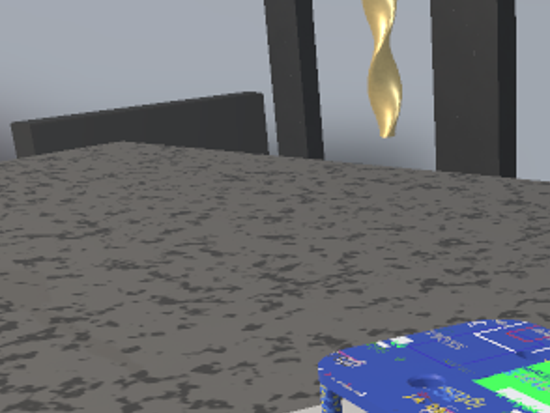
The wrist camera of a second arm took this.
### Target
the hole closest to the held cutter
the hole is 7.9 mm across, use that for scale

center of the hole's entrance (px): (426, 381)
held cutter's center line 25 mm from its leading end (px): (379, 10)
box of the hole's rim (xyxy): [410, 375, 443, 387]
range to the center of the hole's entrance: 25.2 cm
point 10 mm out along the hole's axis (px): (424, 341)
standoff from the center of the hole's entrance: 57 mm
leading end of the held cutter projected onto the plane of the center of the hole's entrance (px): (400, 379)

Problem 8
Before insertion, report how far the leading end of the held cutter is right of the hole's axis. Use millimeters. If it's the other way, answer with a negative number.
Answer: -6

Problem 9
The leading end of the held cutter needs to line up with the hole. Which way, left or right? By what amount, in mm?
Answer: right, 6 mm

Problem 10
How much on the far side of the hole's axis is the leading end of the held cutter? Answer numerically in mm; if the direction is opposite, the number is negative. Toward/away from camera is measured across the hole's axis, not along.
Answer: +2
